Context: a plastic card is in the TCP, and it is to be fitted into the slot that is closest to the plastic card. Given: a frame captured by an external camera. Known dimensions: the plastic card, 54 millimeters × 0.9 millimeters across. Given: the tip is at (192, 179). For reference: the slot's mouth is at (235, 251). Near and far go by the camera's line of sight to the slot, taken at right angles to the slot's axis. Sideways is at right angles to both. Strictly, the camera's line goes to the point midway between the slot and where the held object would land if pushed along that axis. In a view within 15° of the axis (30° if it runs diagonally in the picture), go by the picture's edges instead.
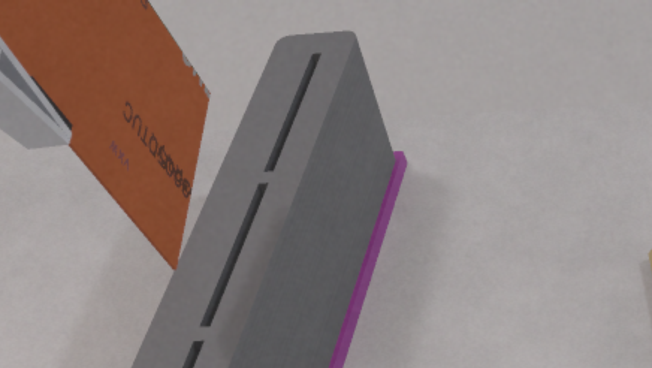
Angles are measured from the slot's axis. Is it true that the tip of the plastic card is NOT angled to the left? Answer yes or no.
yes
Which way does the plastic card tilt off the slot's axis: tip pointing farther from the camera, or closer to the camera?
farther
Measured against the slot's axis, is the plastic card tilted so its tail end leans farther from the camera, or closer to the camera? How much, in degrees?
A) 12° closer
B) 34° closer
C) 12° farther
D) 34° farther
A
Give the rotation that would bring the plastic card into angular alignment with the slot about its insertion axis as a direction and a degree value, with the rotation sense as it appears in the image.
clockwise 2 deg
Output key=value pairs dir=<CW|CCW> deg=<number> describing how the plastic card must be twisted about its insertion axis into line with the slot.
dir=CW deg=2
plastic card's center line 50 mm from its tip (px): (94, 47)
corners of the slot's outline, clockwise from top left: (258, 183), (268, 182), (210, 326), (199, 326)
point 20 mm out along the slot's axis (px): (209, 192)
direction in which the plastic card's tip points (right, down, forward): [0.24, 0.46, 0.86]
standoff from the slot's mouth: 25.2 mm
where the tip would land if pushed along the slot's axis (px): (226, 254)
